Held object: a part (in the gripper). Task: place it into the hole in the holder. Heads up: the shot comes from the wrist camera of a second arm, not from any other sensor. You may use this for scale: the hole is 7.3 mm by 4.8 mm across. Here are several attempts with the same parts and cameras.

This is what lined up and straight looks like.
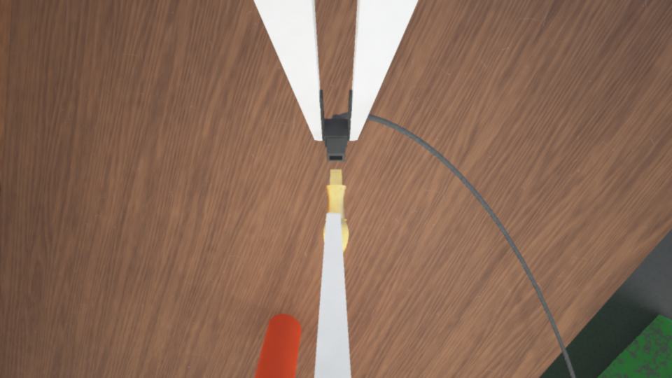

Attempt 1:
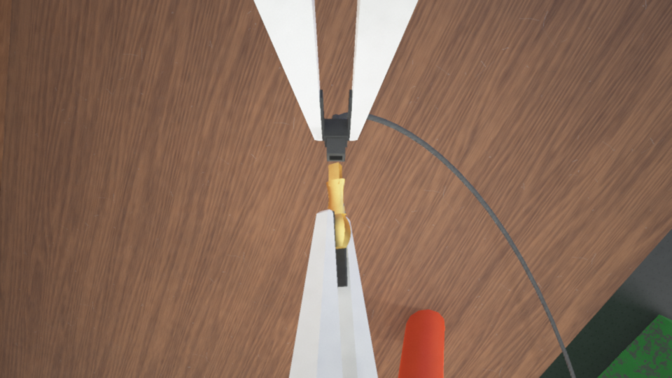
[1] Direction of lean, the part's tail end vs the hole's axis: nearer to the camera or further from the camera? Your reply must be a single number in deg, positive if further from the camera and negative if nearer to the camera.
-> 4
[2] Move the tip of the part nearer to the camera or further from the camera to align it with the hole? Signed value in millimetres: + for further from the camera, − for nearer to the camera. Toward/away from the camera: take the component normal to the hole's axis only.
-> 3.8
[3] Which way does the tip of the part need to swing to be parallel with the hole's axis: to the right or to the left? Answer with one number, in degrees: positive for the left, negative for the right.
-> -1
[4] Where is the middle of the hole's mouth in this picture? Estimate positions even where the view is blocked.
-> (335, 158)
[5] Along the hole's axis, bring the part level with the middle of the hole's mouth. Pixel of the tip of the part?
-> (335, 154)
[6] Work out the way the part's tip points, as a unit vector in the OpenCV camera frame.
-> [-0.02, -0.92, 0.38]
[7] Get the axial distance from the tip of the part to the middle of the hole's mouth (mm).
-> 6.9
